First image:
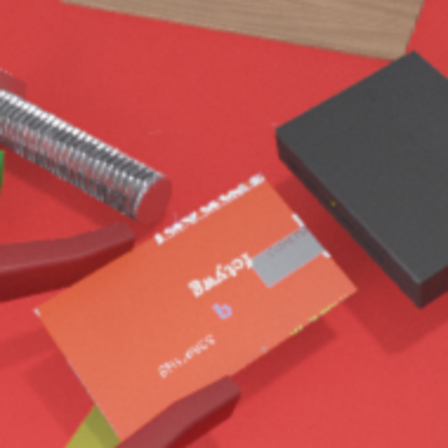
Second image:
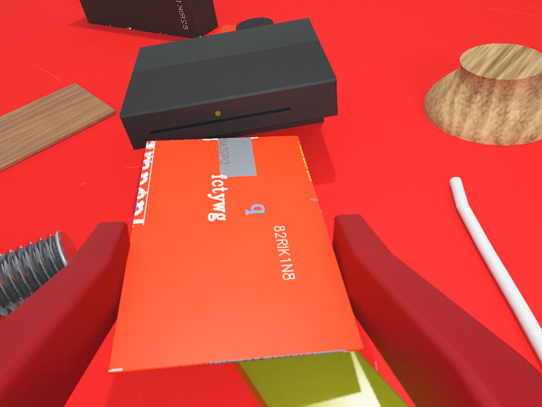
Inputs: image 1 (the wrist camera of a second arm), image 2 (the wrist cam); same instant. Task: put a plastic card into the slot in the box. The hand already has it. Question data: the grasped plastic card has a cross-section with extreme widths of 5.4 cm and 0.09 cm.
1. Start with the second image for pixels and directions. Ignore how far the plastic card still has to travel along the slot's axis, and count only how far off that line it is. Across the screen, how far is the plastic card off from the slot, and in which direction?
1 mm to the right

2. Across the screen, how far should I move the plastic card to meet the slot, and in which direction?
1 mm to the left

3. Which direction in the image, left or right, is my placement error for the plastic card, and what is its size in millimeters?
Right, 1 mm

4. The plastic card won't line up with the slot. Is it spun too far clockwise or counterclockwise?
It's spun 10° too far clockwise.

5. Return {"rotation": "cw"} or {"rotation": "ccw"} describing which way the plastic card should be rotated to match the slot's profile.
{"rotation": "ccw"}
